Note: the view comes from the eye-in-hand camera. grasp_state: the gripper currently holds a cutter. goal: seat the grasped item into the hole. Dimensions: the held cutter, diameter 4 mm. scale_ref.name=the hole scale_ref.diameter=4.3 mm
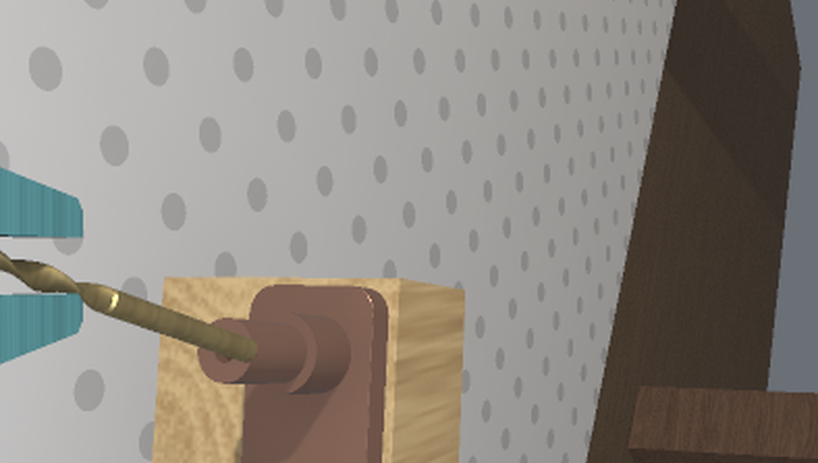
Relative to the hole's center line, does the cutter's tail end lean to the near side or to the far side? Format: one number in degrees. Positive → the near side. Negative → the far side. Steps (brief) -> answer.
Leading end at (250, 351)
30 mm back along its center line: (96, 297)
If it were straight, that would be at (121, 346)
The difference has a component of 36.3 px to the far side
At about 5.69 px/mm, that's 36.3 / 5.69 = 6.4 mm
Its tail end leans asin(6.4 / 30) = 12° that way, so its leading end points to the near side
=> -12

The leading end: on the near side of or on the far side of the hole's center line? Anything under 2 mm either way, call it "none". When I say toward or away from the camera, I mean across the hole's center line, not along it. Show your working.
Leading end at (250, 351), hole at (224, 350)
Gap along the axis ≈ 5.2 mm
Pushed straight in, it lands at (269, 352)
Its miss has a component of 44.3 px to the near side
Scale that way ≈ 4.98 px/mm
Offset = 44.3 / 4.98 = 8.9 mm
=> Near side

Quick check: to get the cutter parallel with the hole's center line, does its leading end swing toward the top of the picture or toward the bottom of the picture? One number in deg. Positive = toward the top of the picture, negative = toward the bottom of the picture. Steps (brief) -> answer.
Leading end at (250, 351)
30 mm back along its center line: (96, 297)
If it were straight, that would be at (121, 346)
The difference has a component of 48.4 px toward the top of the picture
At about 7.14 px/mm, that's 48.4 / 7.14 = 6.8 mm
Its tail end leans asin(6.8 / 30) = 13° that way, so its leading end points toward the bottom of the picture
=> 13

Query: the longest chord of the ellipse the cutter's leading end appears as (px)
24

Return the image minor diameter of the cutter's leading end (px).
16

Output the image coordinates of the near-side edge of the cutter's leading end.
(259, 351)

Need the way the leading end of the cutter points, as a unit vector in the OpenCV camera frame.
[0.52, 0.32, 0.79]

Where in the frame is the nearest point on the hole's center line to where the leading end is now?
(205, 349)

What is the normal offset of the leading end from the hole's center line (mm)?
8.9
